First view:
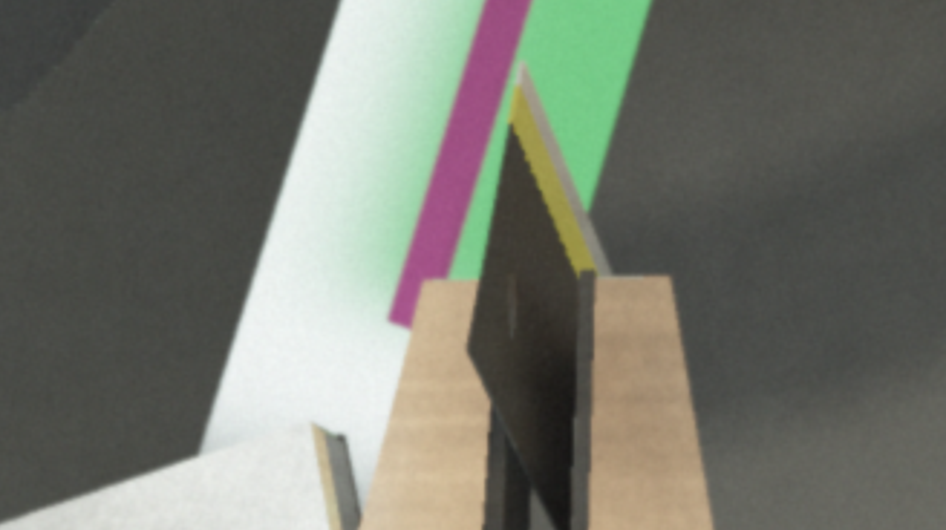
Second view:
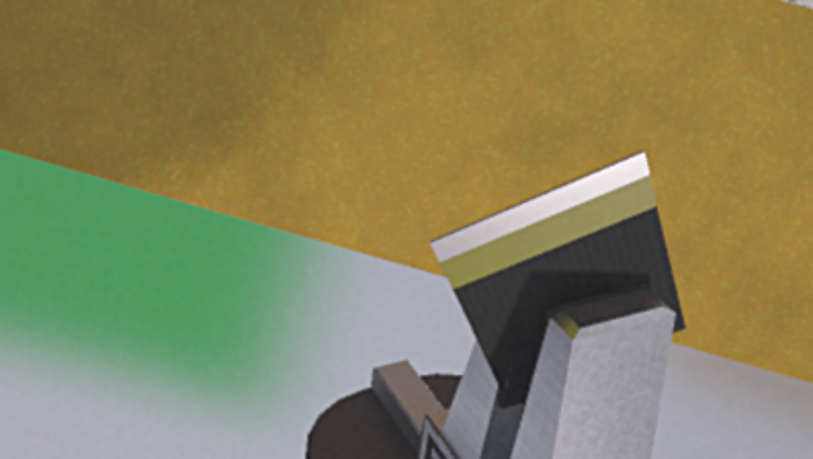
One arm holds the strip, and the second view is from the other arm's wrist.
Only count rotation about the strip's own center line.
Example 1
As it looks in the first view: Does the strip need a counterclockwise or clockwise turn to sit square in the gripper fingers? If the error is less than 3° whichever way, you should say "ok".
clockwise
